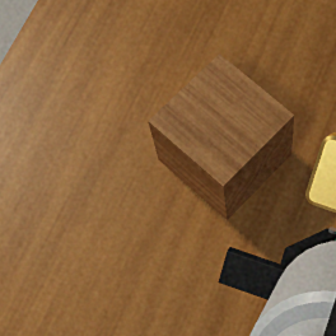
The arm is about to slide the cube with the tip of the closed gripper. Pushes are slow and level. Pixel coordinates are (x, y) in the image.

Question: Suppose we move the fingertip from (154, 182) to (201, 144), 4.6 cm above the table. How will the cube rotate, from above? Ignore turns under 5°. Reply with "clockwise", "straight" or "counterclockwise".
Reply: straight
